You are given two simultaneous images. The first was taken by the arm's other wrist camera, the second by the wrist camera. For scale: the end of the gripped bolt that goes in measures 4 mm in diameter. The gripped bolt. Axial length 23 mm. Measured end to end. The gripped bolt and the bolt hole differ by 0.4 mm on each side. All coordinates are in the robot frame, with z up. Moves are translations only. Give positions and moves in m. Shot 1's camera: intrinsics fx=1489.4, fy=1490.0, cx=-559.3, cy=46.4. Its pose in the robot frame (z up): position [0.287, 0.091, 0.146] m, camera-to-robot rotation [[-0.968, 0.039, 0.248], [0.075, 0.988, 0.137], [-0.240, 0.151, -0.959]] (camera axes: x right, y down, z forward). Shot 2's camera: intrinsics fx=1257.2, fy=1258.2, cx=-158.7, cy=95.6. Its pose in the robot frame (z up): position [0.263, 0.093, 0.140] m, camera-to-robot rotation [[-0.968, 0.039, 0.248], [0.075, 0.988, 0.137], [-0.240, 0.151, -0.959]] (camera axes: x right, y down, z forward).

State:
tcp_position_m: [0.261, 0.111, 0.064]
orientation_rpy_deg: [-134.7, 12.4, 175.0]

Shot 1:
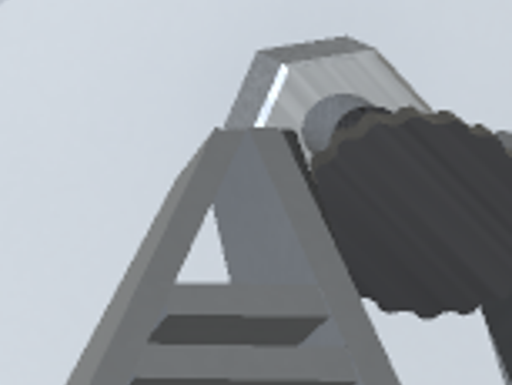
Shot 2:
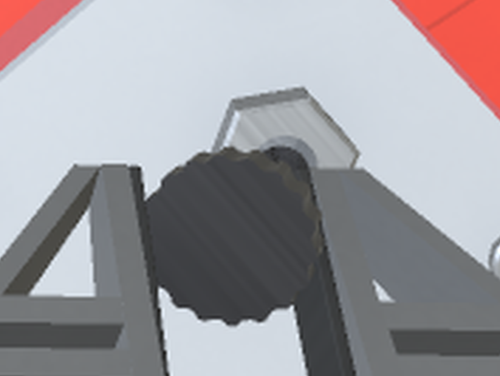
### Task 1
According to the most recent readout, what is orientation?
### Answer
[-134.7, 12.4, 175.0]
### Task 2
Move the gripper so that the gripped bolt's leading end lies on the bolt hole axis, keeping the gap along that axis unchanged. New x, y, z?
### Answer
[0.260, 0.112, 0.064]
